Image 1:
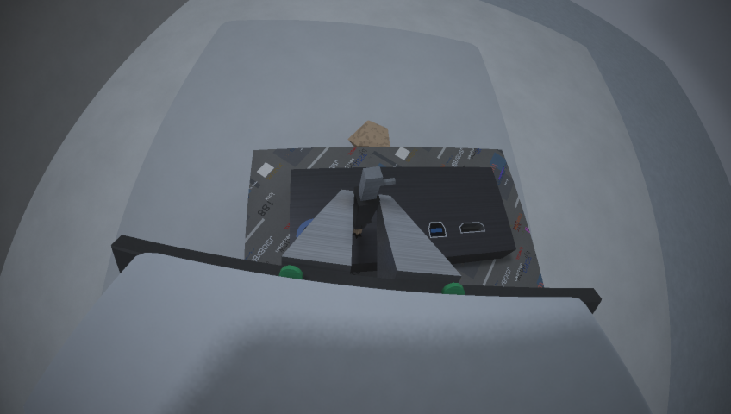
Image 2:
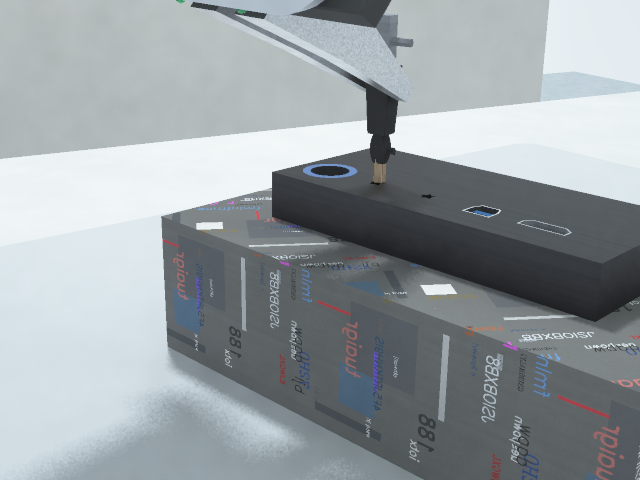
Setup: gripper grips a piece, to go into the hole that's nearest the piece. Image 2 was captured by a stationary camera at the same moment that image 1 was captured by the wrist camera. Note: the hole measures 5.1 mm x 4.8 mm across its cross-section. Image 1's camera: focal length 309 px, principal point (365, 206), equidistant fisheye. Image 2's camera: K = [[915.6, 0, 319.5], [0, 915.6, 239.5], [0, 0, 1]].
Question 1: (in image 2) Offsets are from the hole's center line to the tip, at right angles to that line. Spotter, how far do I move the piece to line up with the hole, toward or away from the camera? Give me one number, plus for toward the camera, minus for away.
+1 mm
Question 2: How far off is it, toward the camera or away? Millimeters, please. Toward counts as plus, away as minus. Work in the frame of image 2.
-1 mm
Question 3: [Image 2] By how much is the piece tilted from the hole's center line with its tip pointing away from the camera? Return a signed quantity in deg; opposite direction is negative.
0
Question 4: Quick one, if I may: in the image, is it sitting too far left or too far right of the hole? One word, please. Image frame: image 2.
right
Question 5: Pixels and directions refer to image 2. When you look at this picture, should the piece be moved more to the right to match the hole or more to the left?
left
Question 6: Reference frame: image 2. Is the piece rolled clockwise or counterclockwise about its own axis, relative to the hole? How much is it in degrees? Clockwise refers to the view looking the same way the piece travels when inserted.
Can't tell exactly from this view: somewhere between 13° clockwise and 17° counterclockwise. I'd look again from closer, or from another side.
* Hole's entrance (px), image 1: (357, 234)
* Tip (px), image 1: (357, 231)
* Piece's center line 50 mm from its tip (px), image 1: (371, 178)
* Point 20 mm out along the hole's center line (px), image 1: (361, 217)
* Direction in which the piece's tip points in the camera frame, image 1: [-0.12, 0.45, 0.88]
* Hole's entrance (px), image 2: (376, 182)
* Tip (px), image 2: (378, 181)
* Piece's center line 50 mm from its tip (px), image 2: (385, 26)
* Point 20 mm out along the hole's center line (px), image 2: (378, 122)
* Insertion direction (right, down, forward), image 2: [-0.01, 0.94, 0.33]
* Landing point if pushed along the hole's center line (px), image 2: (378, 182)
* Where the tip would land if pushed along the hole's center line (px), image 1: (357, 231)
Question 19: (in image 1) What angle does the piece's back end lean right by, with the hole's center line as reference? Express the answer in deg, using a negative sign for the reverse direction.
+1
